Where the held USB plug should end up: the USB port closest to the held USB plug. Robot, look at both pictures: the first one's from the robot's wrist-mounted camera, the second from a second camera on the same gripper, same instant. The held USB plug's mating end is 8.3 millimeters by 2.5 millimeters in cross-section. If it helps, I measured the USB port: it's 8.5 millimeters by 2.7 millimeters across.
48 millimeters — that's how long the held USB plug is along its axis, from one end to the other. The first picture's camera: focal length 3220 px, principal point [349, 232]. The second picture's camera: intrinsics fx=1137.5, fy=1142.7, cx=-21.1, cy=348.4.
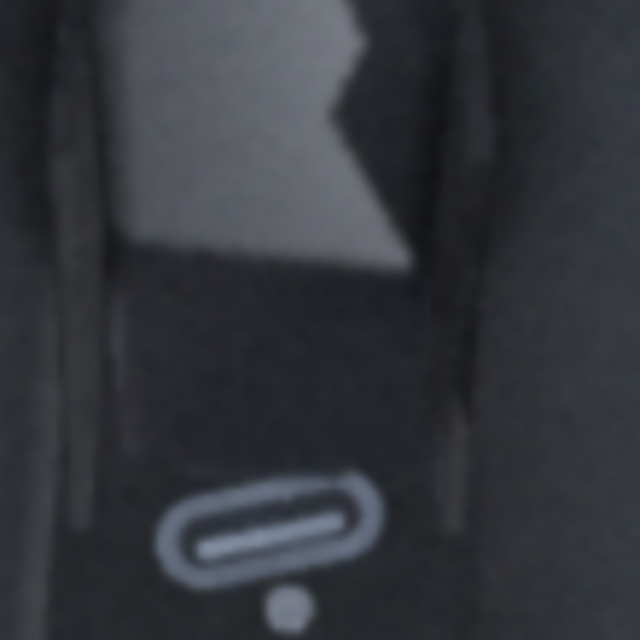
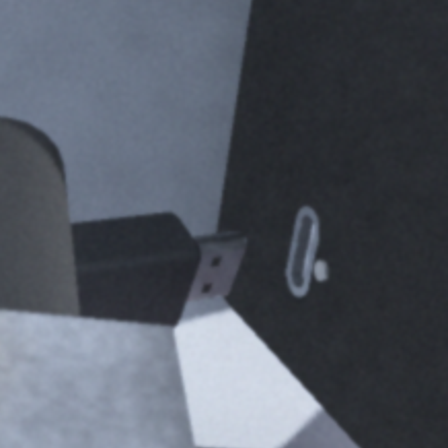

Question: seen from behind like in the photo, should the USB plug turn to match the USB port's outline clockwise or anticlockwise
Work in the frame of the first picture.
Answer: anticlockwise
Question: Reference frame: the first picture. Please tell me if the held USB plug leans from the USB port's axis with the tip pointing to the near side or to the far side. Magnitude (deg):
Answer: 4° to the far side
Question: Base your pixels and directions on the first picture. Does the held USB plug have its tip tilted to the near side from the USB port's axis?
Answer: no
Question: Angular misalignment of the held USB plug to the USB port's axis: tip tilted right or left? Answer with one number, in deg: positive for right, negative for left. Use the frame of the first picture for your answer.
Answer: -2
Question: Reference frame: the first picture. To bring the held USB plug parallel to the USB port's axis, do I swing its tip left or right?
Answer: right
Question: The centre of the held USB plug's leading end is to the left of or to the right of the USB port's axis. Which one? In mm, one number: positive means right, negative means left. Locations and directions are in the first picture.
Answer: 0.1
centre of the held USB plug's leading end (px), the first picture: [265, 455]
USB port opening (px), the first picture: [269, 528]
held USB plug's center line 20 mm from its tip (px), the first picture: [268, 249]
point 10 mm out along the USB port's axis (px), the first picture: [260, 428]
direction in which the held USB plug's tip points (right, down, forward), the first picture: [-0.03, 0.45, 0.89]
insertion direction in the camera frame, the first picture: [0.02, 0.50, 0.86]
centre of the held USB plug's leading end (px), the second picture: [233, 263]
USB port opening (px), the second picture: [302, 252]
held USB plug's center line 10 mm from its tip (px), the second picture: [149, 275]
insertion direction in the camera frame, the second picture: [0.96, -0.13, 0.25]
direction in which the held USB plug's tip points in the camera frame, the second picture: [0.94, -0.14, 0.32]
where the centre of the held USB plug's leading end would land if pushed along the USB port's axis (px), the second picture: [305, 254]
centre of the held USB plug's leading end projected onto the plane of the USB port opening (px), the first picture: [273, 539]
